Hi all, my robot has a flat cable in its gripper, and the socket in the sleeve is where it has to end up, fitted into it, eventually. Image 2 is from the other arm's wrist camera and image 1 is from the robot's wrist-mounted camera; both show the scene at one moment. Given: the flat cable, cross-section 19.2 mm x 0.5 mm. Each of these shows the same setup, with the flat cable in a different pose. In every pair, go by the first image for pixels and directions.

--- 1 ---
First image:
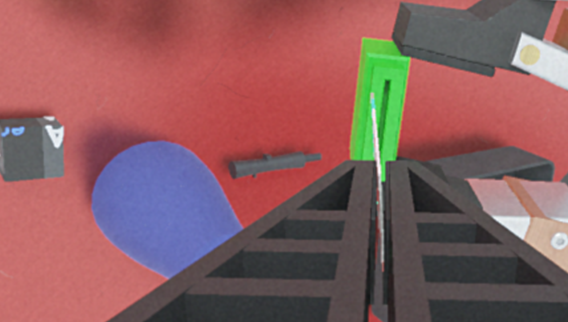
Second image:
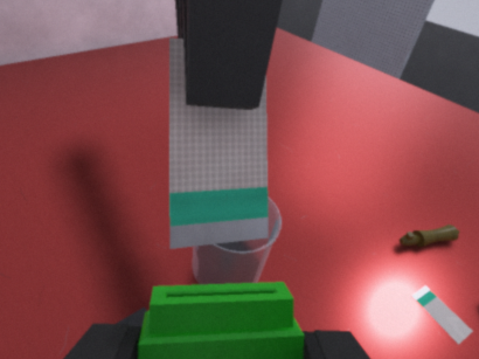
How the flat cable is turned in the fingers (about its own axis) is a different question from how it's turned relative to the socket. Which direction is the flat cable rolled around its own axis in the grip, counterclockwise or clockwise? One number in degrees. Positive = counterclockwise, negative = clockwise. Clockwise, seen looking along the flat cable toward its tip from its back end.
+4

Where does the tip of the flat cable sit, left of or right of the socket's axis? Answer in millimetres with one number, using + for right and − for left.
-2.1

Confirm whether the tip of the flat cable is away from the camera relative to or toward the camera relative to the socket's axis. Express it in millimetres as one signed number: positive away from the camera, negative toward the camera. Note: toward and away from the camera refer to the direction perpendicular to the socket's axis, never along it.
-0.5

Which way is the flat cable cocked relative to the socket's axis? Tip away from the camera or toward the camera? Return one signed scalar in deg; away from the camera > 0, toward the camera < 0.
-1
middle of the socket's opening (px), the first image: (381, 126)
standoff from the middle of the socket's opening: 8.3 mm

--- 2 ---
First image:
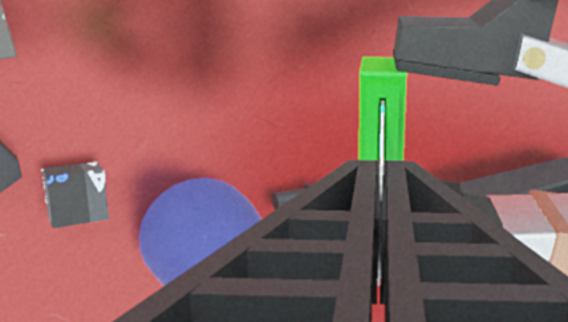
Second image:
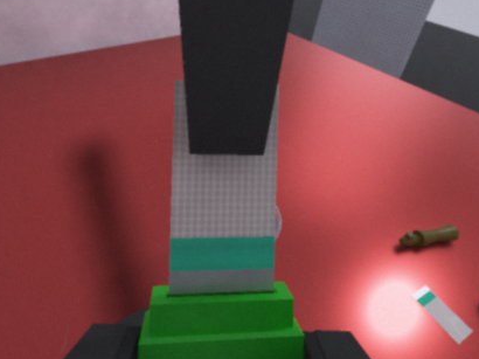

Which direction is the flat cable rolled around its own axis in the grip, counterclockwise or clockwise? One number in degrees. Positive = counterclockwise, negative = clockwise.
0

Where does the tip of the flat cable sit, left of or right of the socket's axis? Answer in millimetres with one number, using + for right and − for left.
0.0

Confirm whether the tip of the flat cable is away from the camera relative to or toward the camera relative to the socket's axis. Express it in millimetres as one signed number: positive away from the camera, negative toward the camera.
0.0

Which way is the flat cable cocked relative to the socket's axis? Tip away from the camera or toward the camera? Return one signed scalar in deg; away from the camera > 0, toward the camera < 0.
0
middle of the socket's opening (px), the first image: (381, 146)
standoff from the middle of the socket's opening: 0.1 mm

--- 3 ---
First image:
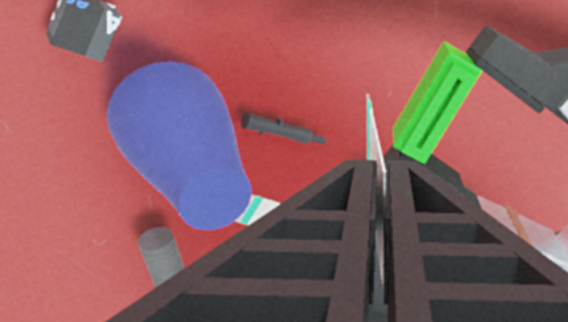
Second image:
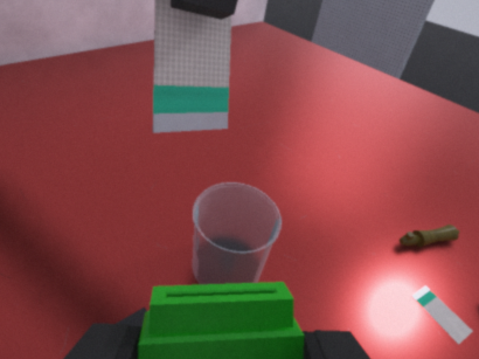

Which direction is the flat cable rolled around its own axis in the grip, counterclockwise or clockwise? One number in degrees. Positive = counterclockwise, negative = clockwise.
+1

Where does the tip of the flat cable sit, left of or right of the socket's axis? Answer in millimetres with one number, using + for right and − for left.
-16.6

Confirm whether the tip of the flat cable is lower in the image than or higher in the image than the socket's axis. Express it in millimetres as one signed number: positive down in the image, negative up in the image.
-2.7

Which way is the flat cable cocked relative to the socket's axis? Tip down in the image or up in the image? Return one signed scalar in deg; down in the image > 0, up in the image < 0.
-3
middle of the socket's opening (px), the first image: (438, 115)
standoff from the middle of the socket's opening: 29.0 mm

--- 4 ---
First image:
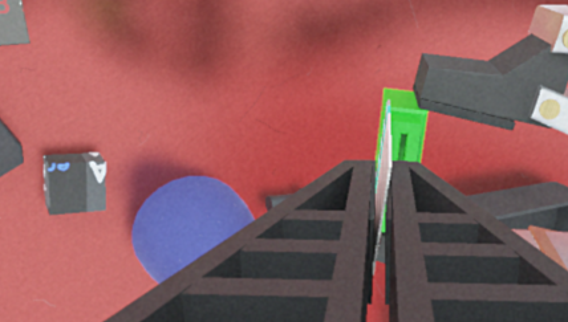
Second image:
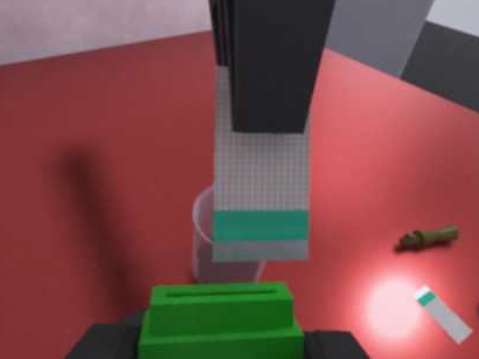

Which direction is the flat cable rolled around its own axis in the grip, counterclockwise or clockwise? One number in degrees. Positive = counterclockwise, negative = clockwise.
-7

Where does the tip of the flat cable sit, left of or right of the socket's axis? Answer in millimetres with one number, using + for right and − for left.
-3.2

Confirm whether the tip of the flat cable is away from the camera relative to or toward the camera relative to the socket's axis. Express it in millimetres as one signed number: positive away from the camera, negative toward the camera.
-8.7

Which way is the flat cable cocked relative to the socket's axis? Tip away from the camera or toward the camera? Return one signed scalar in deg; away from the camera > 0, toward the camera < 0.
0
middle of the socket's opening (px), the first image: (398, 179)
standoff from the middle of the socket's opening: 3.8 mm

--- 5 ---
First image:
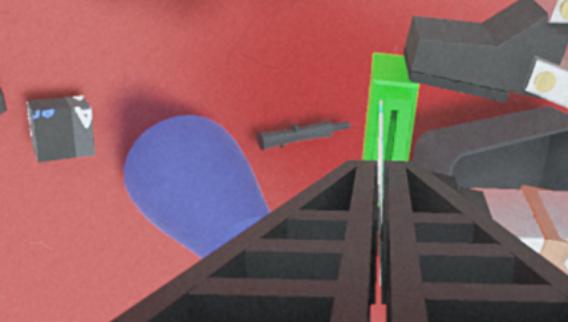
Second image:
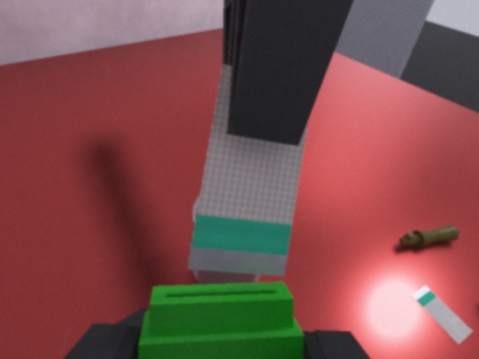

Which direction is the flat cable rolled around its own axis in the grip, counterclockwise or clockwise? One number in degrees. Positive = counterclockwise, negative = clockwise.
+2

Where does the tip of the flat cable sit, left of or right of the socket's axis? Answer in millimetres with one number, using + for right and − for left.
-1.5

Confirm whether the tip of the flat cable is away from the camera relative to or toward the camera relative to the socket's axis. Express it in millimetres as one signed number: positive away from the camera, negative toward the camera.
-3.3

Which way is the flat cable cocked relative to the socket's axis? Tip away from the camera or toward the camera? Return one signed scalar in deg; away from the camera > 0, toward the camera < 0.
+9
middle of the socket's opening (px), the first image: (388, 155)
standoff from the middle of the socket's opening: 2.7 mm
